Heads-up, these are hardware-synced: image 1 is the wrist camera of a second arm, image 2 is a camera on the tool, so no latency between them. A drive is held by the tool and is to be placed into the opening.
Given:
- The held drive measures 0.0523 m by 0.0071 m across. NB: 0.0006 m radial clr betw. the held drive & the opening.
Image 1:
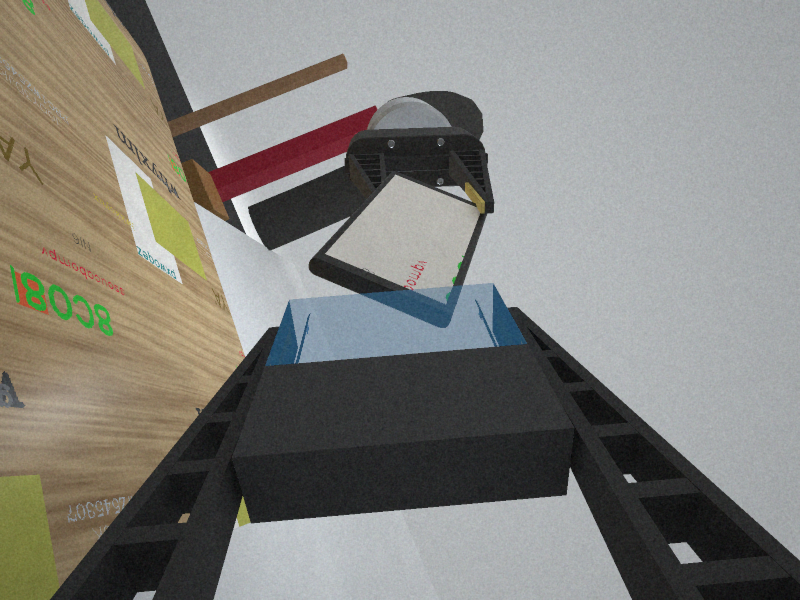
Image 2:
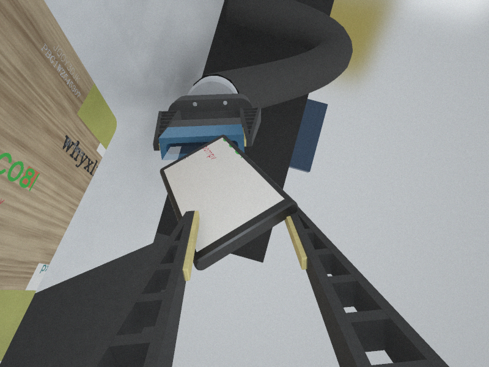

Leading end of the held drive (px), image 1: [377, 294]
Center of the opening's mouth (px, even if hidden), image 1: [393, 315]
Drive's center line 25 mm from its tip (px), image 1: [398, 260]
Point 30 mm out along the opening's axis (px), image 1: [390, 278]
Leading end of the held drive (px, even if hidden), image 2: [194, 155]
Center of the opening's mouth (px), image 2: [202, 147]
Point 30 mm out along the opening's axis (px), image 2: [198, 160]
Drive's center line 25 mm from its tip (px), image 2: [203, 169]
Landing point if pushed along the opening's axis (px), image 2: [196, 148]
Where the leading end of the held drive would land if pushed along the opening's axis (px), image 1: [378, 315]
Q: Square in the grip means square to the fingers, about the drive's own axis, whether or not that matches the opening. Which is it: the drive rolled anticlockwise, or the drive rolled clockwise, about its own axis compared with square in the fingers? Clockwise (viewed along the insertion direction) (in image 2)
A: Anticlockwise
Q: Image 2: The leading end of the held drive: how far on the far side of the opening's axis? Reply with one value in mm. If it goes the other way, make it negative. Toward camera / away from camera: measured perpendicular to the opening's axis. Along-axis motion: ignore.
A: 2
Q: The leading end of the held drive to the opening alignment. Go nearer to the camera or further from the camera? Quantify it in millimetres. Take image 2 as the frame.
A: 2 mm nearer
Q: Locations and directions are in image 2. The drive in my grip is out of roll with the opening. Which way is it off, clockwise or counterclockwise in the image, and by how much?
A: Counterclockwise, by 21.6°.
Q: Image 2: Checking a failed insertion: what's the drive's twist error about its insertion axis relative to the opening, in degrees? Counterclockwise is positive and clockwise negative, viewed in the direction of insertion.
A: 21.6°
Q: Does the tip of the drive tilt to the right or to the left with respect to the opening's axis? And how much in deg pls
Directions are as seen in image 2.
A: 20.3 degrees left
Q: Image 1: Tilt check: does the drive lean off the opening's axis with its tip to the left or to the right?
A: Left
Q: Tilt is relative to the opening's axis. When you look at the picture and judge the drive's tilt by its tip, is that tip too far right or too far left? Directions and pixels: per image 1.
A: The tip is too far left.
